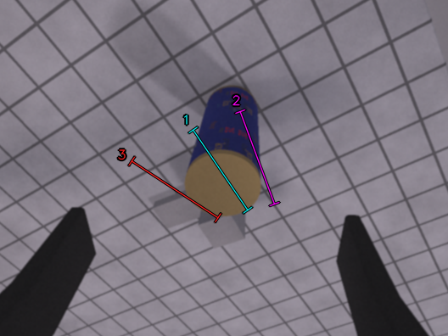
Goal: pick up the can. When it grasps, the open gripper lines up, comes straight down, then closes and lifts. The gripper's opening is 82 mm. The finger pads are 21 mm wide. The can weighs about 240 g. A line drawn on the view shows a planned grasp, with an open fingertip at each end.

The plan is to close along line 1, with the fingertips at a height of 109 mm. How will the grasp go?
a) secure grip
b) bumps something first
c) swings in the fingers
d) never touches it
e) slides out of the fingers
a
